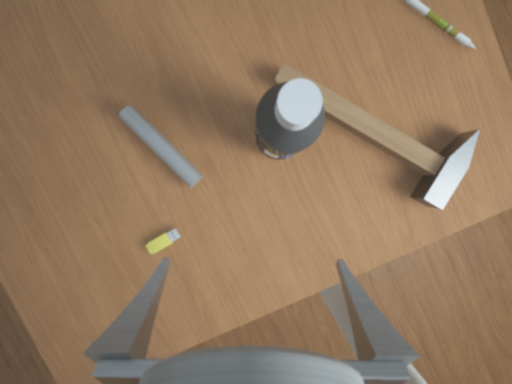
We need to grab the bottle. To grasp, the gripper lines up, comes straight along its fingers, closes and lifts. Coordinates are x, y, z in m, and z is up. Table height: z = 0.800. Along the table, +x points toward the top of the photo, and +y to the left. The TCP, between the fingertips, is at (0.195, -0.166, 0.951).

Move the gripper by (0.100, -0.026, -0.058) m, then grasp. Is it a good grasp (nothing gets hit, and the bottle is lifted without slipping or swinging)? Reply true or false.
true

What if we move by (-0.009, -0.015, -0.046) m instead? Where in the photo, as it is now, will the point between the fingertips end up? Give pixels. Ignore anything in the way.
(272, 250)

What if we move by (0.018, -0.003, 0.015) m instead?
(259, 235)
